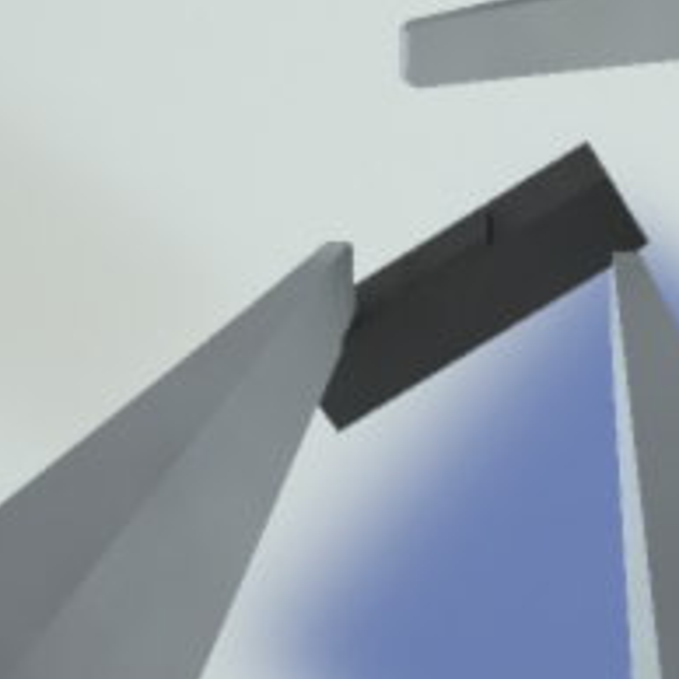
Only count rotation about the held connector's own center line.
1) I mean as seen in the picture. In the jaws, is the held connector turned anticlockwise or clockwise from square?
Anticlockwise

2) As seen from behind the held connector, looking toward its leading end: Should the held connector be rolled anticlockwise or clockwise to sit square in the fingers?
Clockwise

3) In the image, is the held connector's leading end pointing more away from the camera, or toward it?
Away

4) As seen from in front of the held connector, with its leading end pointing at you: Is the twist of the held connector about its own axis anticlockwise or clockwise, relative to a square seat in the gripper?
Clockwise

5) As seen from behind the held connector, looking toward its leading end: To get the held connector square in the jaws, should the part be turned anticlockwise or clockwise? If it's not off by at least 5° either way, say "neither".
Clockwise
